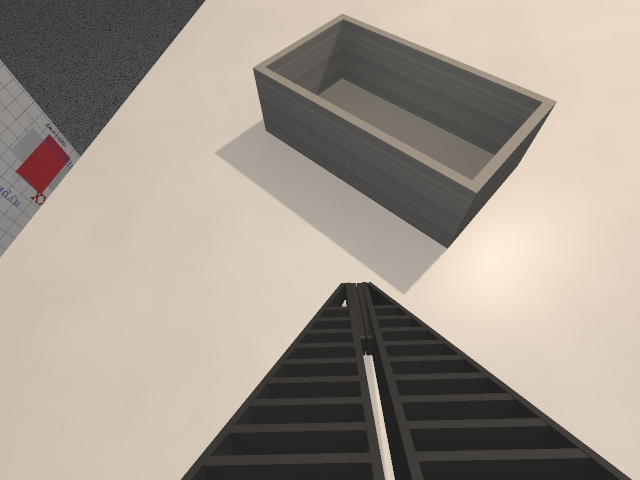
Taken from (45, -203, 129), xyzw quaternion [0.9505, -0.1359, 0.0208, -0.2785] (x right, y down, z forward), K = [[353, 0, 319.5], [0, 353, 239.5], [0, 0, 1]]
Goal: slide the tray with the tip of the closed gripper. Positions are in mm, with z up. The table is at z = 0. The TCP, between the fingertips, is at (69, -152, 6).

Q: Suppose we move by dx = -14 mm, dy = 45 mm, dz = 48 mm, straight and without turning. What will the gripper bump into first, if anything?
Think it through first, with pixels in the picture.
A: Path of the gripper's tip: (355, 290) to (277, 117)
Height above the table: 6 mm to 54 mm
Nothing is in the way.
Answer: Nothing
